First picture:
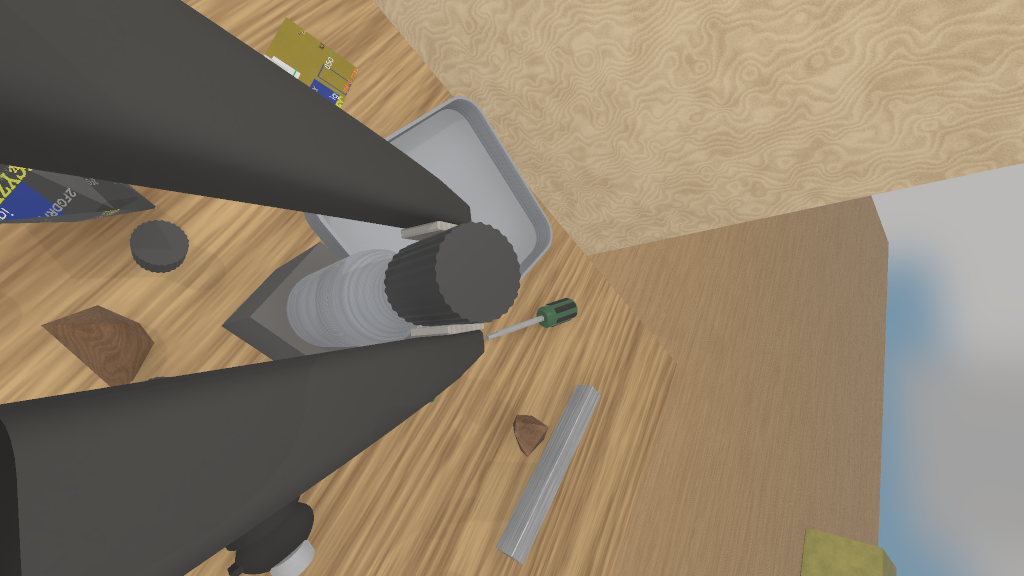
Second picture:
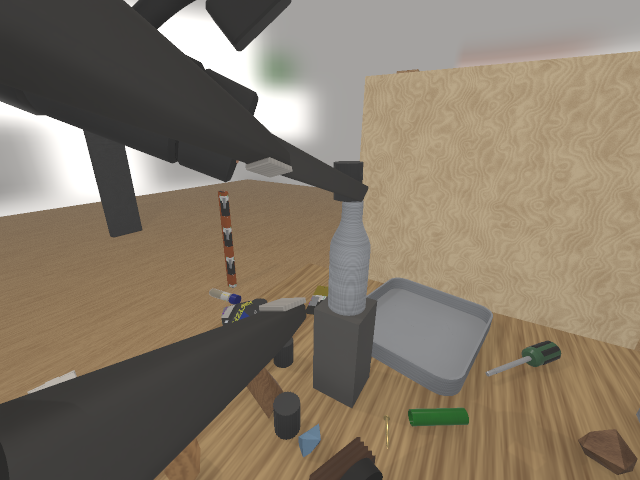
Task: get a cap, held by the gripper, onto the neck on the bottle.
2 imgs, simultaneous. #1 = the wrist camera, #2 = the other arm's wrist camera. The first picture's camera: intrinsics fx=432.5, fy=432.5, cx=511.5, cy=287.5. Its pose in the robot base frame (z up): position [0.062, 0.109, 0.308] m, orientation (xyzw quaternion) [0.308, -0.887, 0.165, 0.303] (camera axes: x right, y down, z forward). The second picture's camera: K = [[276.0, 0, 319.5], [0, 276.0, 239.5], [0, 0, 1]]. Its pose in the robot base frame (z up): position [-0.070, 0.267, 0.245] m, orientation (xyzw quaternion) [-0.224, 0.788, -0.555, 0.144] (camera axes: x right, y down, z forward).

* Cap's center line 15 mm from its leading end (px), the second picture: (347,180)
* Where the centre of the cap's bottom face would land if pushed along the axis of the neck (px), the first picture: (421,285)
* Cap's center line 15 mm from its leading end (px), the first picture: (450,278)
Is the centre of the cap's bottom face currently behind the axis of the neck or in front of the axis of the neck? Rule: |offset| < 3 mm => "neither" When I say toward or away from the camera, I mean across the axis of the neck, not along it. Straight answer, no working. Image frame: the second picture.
neither
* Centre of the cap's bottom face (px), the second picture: (347,198)
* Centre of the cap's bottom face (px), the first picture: (424,284)
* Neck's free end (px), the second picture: (353,200)
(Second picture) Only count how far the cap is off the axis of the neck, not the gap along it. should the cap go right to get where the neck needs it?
yes
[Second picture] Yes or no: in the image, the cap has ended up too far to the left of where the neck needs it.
Yes
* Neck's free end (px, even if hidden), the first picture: (436,284)
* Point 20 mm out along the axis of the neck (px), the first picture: (475,276)
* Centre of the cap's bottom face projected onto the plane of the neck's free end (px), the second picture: (347,200)
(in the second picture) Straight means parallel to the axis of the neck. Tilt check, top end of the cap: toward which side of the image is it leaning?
Left
